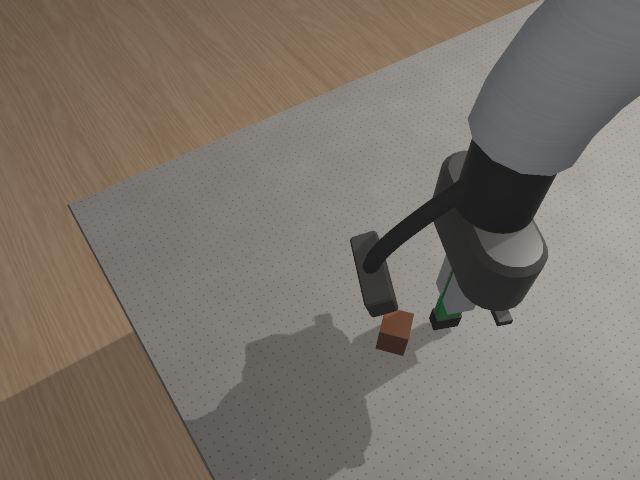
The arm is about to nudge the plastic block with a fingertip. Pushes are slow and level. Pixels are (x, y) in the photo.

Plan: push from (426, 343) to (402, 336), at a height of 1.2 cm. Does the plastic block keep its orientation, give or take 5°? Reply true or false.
true
